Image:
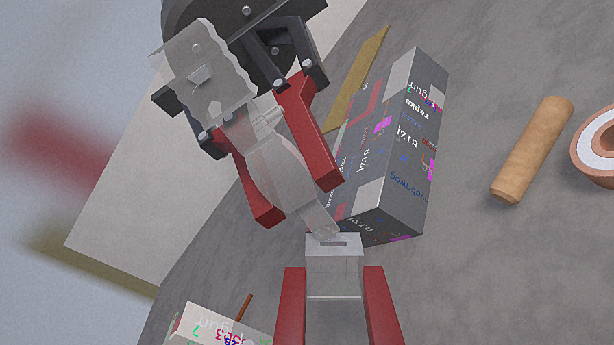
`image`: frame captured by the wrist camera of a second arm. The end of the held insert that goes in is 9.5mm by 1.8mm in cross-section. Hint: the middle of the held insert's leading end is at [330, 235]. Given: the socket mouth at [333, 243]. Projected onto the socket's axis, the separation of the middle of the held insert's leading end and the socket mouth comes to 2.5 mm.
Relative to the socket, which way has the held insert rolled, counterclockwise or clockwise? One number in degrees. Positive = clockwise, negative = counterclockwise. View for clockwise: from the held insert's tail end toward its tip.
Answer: -7
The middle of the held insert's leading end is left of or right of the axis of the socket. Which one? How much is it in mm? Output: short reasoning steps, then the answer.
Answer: Tip at [330, 235], socket at [333, 243]
Gap along the axis ≈ 2.5 mm
Pushed straight in, it lands at [330, 241]
Its miss has a component of 3.4 px left
Scale that way ≈ 2.54 px/mm
Offset = 3.4 / 2.54 = 1.3 mm
Answer: left, 1.3 mm
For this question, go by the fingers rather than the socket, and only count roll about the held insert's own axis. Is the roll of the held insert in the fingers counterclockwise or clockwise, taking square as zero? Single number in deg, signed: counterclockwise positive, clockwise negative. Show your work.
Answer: Across its tip, its midline runs from [320, 241] to [339, 230]
Square in the fingers, that would run from [320, 241] to [339, 230]
So it's rolled about 0°
Answer: 0
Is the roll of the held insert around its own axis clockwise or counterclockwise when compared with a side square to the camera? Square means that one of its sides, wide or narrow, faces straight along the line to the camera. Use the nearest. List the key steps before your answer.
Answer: Across its tip, its midline runs from [320, 241] to [339, 230]
Square to the camera, that would run from [321, 242] to [339, 228]
So it's rolled about 13° clockwise
Answer: clockwise
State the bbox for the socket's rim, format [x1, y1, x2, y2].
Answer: [320, 241, 347, 246]
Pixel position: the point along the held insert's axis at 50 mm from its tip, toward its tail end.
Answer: [253, 136]
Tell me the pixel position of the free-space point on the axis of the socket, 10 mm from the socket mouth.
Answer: [333, 222]
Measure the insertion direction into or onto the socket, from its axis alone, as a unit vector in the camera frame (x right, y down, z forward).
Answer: [0.03, 0.89, 0.46]
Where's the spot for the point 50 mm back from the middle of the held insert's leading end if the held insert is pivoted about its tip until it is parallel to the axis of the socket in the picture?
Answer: [330, 114]
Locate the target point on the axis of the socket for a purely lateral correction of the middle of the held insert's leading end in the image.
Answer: [333, 238]
